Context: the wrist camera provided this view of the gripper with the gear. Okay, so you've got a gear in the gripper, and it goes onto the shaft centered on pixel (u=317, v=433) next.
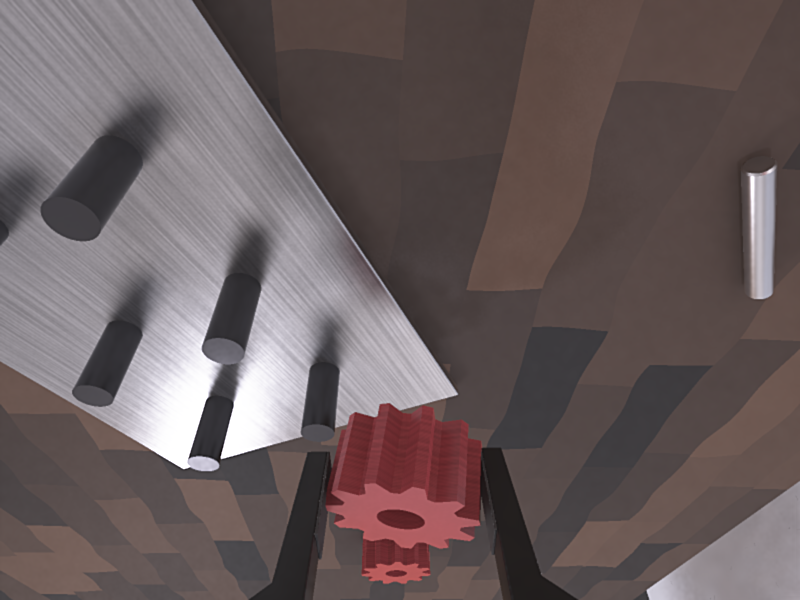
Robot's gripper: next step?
Tilt the gear's tail end 8° right, pivoting on its leading end. Shift the gear 28 mm left and 18 mm away from the camera. Then guide it straight on.
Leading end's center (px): (410, 442)
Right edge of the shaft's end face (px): (334, 433)
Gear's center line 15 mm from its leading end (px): (404, 493)
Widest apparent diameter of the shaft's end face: 34 px
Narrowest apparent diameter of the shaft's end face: 17 px
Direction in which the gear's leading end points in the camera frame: [0.13, -0.71, 0.69]
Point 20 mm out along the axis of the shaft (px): (310, 494)
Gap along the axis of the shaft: 12 mm
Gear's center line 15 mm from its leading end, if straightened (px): (412, 494)
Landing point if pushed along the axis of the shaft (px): (409, 405)
